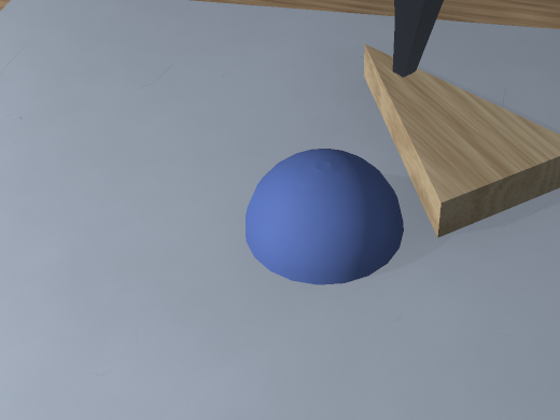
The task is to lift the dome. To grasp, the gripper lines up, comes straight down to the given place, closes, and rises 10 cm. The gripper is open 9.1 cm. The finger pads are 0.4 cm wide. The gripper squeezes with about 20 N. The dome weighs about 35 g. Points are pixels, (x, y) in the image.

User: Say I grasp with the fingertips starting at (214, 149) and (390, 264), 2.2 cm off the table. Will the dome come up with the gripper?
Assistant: No.
